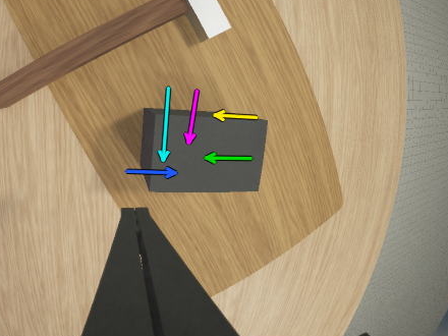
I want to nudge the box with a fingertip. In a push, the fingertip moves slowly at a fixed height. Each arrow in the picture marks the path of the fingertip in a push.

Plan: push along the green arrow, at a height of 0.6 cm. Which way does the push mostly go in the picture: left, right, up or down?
left

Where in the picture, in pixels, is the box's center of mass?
[197, 146]

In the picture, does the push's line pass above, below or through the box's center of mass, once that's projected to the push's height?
Below it

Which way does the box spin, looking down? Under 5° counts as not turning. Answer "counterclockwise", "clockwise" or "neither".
clockwise
